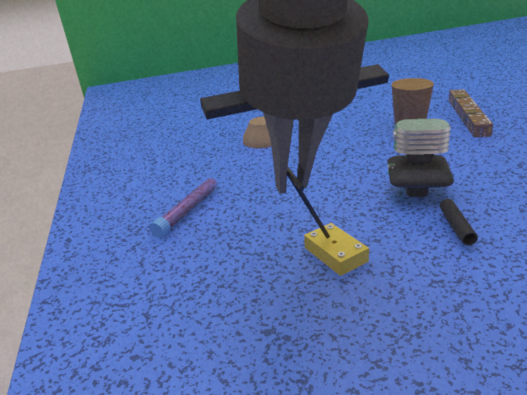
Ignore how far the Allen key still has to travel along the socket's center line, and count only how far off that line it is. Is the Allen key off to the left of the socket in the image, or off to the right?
It's off to the left.
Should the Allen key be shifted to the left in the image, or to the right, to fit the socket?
It should be shifted to the right.
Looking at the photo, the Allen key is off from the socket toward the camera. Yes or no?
No
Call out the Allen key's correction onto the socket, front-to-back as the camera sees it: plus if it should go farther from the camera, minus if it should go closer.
-2.1 mm
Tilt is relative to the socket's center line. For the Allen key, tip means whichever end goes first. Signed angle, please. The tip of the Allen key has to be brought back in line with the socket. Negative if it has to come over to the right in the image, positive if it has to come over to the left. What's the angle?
19.0°
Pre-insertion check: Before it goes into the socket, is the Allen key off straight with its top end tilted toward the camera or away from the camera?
Its top end is tilted 18.0° toward the camera.
